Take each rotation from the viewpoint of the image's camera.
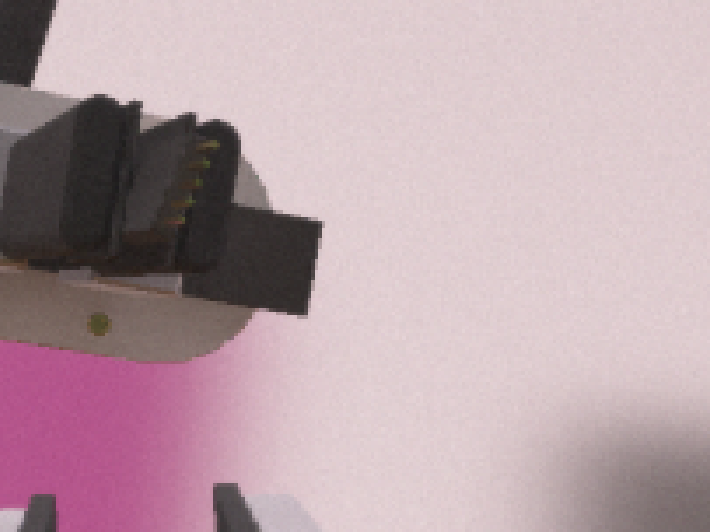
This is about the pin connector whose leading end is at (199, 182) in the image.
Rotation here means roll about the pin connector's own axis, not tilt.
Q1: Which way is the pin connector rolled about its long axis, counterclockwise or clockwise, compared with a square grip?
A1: Clockwise
